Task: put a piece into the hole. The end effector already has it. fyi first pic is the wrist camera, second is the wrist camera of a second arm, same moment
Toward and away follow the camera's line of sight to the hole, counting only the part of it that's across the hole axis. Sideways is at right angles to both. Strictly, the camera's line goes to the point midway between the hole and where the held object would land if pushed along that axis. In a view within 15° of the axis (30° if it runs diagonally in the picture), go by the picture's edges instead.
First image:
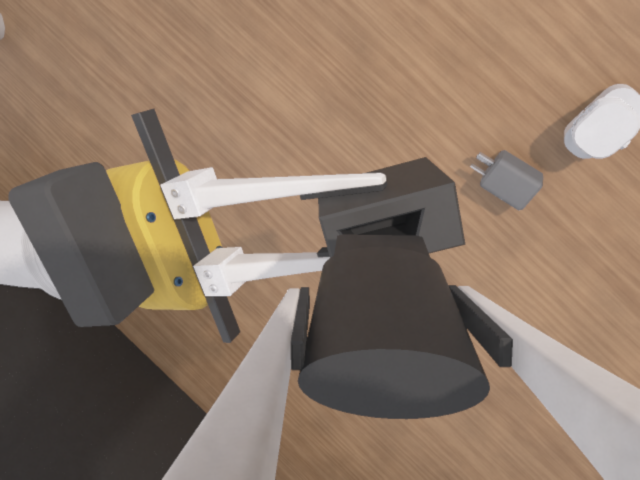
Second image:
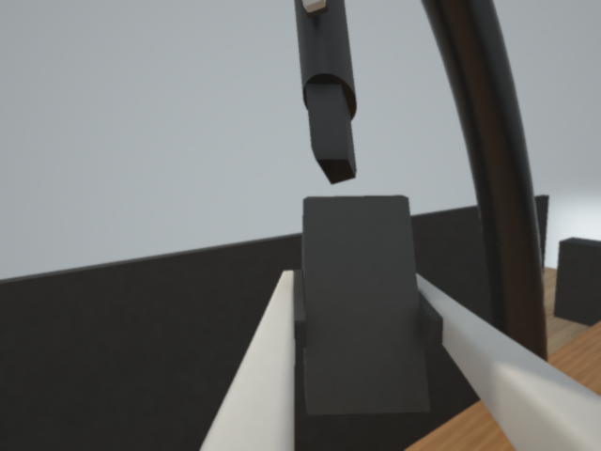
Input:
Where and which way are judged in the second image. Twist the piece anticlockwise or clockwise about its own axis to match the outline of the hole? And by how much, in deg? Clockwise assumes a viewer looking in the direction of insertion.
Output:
anticlockwise, 14 degrees
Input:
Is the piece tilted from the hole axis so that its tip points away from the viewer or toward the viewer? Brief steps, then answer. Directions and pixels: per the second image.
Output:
Tip at (337, 171)
30 mm back along its center line: (327, 74)
If it were straight, that would be at (333, 78)
The difference has a component of 5.6 px toward the viewer
At about 2.07 px/mm, that's 5.6 / 2.07 = 2.7 mm
Its rear end leans asin(2.7 / 30) = 5° that way, so its tip points away from the viewer
Answer: away
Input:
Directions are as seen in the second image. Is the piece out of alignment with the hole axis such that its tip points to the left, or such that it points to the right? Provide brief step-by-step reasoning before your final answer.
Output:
Tip at (337, 171)
30 mm back along its center line: (327, 74)
If it were straight, that would be at (333, 78)
The difference has a component of 5.4 px to the left
At about 3.39 px/mm, that's 5.4 / 3.39 = 1.6 mm
Its rear end leans asin(1.6 / 30) = 3° that way, so its tip points to the right
Answer: right
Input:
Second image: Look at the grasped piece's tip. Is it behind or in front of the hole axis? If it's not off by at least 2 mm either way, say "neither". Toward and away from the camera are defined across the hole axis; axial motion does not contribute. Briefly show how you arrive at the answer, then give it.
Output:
The second image: tip at (337, 171), hole at (346, 221)
The first image: tip at (378, 246), hole at (384, 234)
Let g be the gap along the axis, d the offset away from the second image's camera, and s the offset to the right in the second image
s ≈ -1.6 mm
In the second image it looks 13.9 mm out along the axis: 0.96 g - 0.29 d = 13.9
In the first image it looks -2.9 mm across the axis (right is positive): 0.97 d - 0.24 s = -2.9
Solving: g = 13.5 mm, d = -3.4 mm
Answer: in front
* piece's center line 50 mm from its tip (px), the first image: (386, 322)
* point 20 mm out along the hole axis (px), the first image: (392, 257)
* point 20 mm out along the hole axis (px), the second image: (342, 155)
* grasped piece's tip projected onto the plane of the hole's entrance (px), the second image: (340, 217)
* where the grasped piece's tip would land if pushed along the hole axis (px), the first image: (374, 232)
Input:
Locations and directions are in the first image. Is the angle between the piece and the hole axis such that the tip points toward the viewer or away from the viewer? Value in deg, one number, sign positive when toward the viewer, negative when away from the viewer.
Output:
-4
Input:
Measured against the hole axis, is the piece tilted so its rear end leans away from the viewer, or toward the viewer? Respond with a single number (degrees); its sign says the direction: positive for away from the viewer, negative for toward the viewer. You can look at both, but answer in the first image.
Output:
-4
